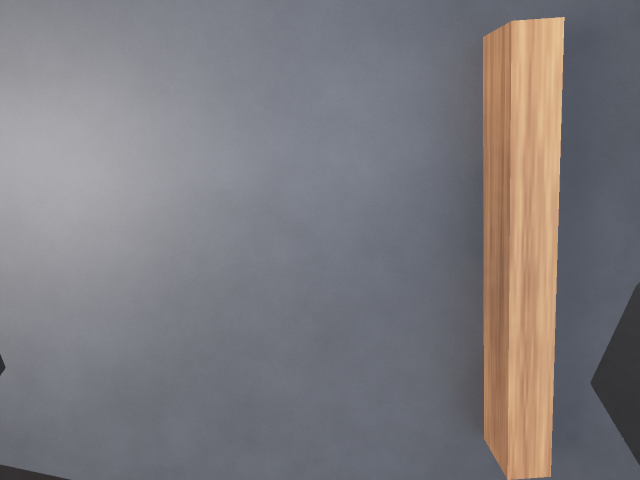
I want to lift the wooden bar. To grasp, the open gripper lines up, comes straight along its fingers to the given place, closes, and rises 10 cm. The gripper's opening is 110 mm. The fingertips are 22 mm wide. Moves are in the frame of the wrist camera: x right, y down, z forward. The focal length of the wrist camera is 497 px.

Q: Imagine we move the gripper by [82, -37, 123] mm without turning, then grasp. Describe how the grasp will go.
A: It's held firmly, and lifts cleanly.

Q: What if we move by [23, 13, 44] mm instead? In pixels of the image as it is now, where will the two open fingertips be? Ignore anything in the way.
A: [188, 342] and [599, 353]

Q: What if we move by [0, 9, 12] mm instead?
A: [26, 352] and [577, 367]
